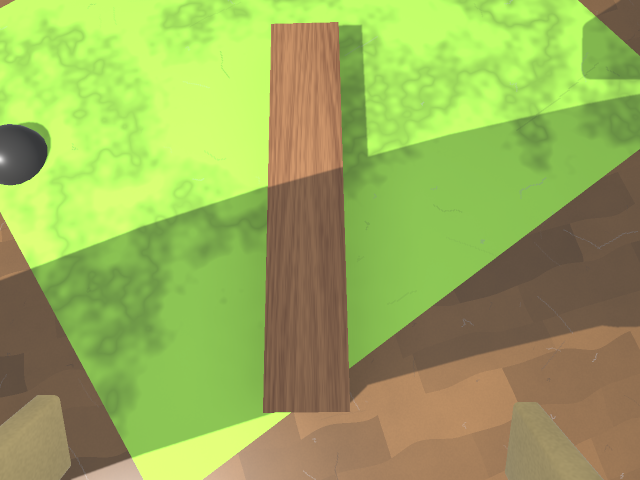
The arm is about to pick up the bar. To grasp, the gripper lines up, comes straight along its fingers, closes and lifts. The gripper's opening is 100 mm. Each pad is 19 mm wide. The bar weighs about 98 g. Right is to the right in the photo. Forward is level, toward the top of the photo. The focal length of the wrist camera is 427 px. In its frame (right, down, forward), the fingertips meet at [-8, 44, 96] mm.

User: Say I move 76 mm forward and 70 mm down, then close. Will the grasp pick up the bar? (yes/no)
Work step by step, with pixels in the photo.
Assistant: Open fingertips: [189, 214] and [421, 215]
Their height above the table: 36 mm
Way in: clear.
Between the pads: nothing. They close 8 mm short of it.
Answer: no

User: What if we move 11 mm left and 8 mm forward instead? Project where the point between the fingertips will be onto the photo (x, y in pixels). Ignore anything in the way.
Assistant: [237, 397]

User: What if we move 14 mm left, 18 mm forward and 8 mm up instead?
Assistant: [218, 351]

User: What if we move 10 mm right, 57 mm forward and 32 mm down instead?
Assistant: [328, 234]

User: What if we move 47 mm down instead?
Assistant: [299, 409]

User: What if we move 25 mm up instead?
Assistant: [269, 461]

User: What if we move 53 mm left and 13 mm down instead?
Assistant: [83, 426]

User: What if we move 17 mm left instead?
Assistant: [208, 435]
